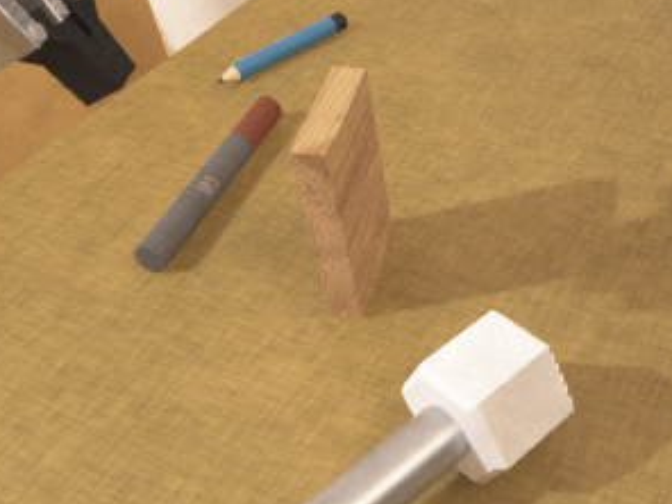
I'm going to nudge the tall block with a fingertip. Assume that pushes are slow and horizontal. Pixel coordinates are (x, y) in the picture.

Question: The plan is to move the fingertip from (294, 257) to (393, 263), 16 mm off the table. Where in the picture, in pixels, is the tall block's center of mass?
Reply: (348, 196)

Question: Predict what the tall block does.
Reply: It slides, and turns counterclockwise by about 30° (seen from above).
